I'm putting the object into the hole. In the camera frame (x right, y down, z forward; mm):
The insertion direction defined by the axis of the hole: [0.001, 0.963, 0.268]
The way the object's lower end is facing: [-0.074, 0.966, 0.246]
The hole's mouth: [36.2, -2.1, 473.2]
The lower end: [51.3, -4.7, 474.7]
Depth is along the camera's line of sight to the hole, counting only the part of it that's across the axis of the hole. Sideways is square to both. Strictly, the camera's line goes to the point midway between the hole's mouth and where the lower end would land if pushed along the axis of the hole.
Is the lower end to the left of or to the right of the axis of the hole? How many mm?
14.8 mm right
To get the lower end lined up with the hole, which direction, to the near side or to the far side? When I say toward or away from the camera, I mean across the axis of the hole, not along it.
near side
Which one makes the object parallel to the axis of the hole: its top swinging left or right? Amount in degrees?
4° left
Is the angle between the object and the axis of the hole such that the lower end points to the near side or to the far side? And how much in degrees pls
2° to the near side
